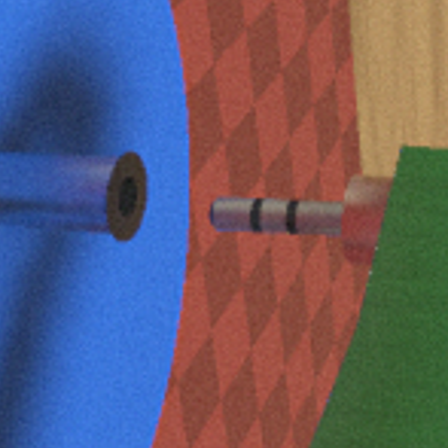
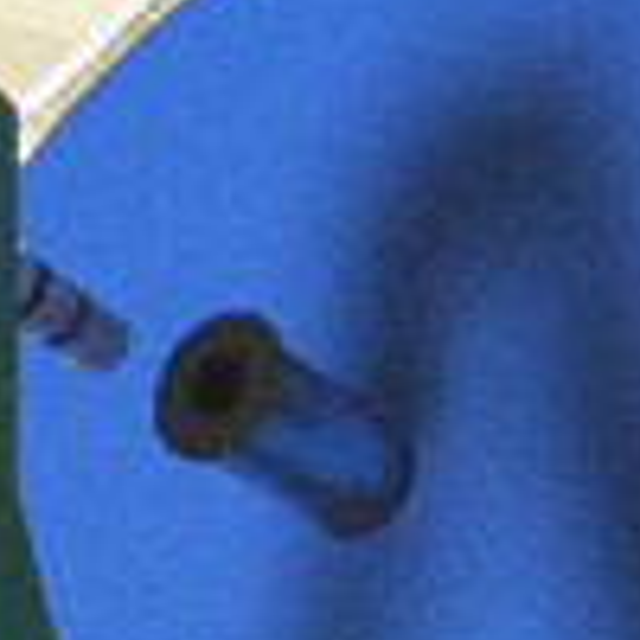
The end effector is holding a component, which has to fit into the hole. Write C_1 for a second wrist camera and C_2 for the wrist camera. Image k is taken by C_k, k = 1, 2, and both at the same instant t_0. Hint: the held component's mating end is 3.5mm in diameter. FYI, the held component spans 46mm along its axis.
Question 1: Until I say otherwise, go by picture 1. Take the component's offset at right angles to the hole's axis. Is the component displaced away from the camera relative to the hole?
No

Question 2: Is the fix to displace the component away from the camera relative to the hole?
Yes

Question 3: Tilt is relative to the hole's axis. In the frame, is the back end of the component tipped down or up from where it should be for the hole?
up

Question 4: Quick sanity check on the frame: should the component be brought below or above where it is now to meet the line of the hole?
Above
